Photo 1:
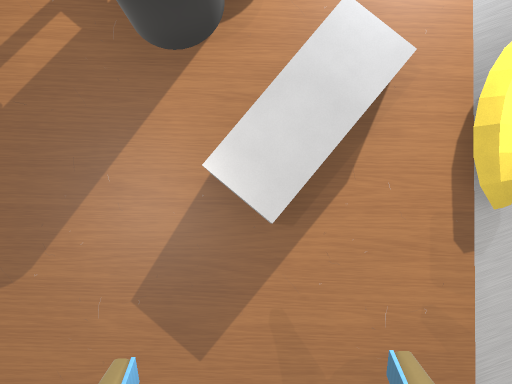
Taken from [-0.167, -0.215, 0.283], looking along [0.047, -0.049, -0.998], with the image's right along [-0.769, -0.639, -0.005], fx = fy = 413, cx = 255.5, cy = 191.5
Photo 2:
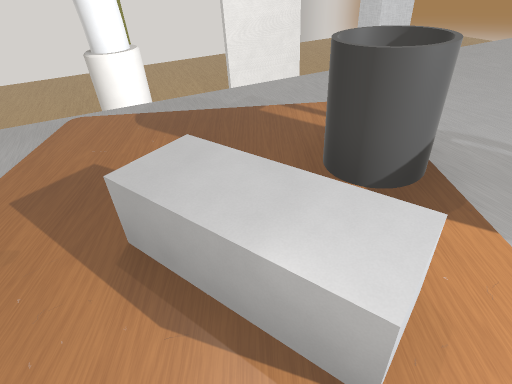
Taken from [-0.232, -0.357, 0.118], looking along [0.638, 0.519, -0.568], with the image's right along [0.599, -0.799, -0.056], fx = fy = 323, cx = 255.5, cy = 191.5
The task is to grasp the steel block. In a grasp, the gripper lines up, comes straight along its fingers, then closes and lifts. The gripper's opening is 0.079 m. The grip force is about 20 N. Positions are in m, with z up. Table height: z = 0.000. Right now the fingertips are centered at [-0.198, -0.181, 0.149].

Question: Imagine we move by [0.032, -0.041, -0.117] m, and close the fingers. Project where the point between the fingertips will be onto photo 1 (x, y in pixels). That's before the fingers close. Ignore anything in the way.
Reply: [262, 210]

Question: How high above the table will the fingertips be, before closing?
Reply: 0.031 m

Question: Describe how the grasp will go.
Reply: It slips out as the fingers close.

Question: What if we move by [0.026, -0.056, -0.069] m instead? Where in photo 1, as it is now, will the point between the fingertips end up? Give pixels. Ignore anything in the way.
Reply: [292, 192]

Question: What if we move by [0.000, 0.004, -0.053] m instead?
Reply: [255, 330]
